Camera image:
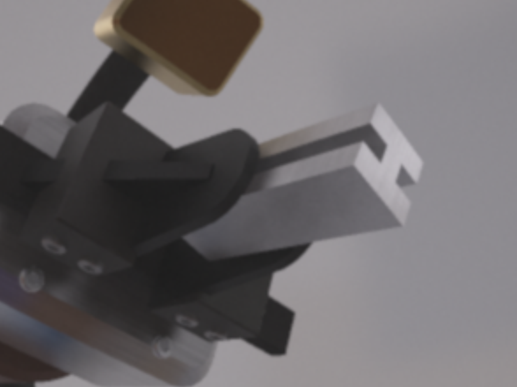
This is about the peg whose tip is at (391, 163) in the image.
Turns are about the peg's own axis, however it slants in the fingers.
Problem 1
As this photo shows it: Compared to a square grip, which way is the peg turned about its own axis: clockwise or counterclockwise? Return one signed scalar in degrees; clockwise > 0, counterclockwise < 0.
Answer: 8.9

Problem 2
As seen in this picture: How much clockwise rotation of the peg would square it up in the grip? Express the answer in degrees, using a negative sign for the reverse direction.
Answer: -8.9
